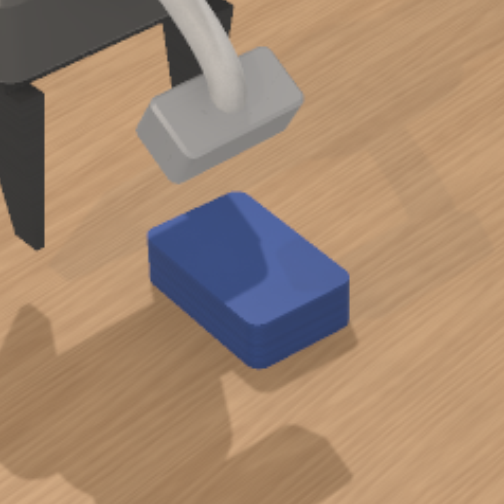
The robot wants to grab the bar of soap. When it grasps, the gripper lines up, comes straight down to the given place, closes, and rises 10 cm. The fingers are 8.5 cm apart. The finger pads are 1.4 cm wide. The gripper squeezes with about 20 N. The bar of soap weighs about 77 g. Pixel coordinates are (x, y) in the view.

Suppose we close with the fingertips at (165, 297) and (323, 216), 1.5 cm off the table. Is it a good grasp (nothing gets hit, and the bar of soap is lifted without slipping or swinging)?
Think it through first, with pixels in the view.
Way in: clear.
The fingers overlap it by 0.8 cm from their tips.
Width at the pads: 5.1 cm
Once gripped, the pads press on it head-on.
Weight: about 77 g
Center of mass: (247, 277), 0.8 cm horizontally from the middle of where it's gripped
The pads can hold that.
Answer: Yes.
